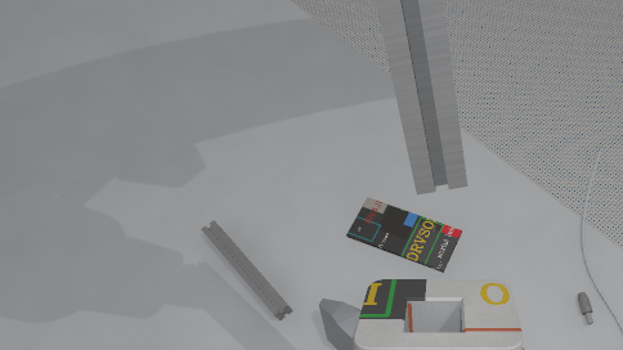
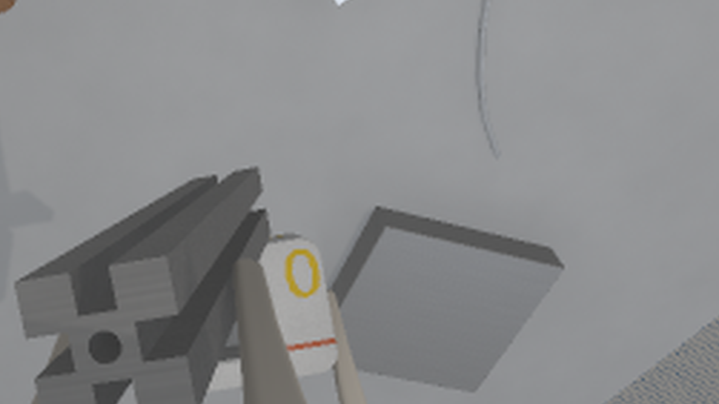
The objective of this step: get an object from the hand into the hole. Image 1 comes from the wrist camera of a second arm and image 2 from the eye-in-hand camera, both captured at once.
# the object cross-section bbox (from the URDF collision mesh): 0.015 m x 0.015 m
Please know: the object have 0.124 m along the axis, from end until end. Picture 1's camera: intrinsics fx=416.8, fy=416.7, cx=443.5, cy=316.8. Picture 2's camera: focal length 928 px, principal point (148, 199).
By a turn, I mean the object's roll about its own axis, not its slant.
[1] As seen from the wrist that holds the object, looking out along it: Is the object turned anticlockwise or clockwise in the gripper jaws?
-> anticlockwise

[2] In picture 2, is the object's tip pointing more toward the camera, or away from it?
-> away

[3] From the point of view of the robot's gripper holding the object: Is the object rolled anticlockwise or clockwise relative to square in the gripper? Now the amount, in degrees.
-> anticlockwise, 11°
